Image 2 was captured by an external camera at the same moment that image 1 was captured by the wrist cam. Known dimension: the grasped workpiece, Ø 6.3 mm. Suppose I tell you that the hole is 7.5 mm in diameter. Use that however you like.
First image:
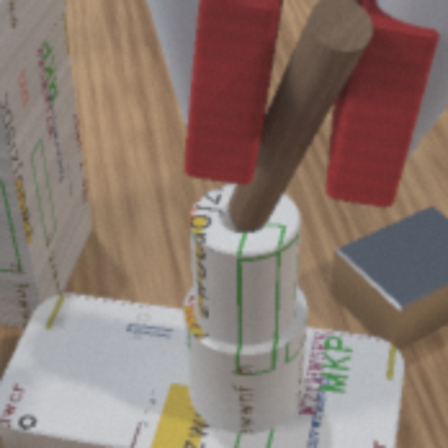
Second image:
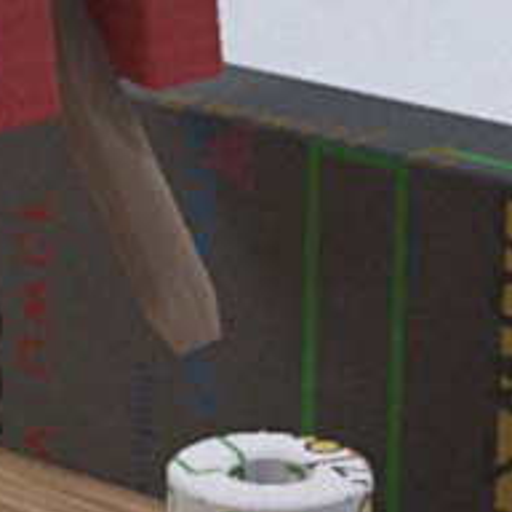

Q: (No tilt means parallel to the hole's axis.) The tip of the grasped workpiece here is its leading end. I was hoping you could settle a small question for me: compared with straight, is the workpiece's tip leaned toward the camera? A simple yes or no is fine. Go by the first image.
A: No
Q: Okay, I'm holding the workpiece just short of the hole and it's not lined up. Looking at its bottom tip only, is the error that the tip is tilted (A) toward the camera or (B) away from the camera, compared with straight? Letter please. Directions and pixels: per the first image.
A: B
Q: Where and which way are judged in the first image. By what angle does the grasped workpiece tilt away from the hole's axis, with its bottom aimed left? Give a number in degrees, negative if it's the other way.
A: 10
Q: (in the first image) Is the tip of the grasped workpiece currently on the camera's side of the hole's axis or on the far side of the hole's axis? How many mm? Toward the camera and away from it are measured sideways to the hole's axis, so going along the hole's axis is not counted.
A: Camera's side, 10.4 mm
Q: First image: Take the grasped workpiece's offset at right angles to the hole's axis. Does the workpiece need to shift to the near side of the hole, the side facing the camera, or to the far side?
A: far
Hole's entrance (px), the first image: (245, 216)
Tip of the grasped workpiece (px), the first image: (245, 218)
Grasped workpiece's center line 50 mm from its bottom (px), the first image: (338, 29)
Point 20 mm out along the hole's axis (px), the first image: (245, 109)
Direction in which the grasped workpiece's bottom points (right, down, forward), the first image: [-0.27, 0.26, 0.93]
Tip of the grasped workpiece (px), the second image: (199, 346)
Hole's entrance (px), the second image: (269, 467)
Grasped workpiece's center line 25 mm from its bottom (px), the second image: (82, 86)
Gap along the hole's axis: 8.1 mm
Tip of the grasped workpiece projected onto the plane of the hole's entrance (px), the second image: (198, 433)
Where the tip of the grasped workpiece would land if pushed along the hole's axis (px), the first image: (245, 260)
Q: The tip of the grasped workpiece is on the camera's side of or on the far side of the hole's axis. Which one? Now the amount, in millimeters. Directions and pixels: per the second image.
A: Far side, 8.3 mm
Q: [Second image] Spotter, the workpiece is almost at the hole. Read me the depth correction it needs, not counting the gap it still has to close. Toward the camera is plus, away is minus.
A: +8.3 mm
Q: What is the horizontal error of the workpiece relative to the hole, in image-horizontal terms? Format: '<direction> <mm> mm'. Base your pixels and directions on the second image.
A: left 6.2 mm
